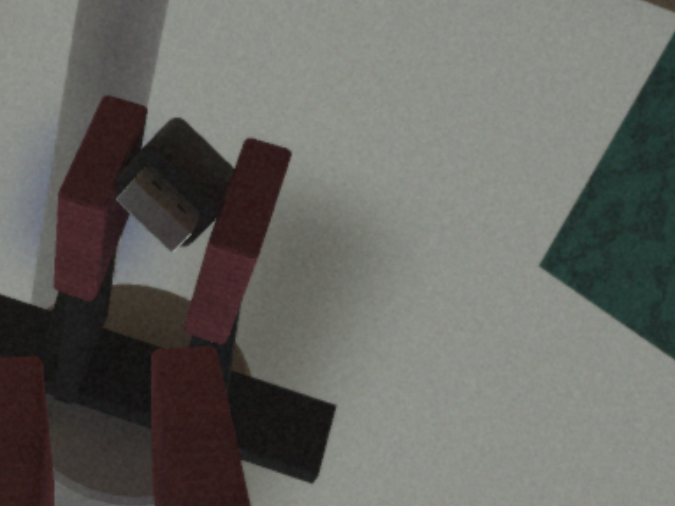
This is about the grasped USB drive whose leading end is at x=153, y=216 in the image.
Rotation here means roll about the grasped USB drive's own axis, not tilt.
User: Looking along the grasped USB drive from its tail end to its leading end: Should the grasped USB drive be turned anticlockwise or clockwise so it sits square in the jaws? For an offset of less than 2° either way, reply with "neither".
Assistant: clockwise
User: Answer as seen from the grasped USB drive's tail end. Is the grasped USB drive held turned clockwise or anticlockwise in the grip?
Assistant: anticlockwise
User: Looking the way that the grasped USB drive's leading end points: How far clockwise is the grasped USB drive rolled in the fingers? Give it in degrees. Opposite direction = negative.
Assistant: -26.9
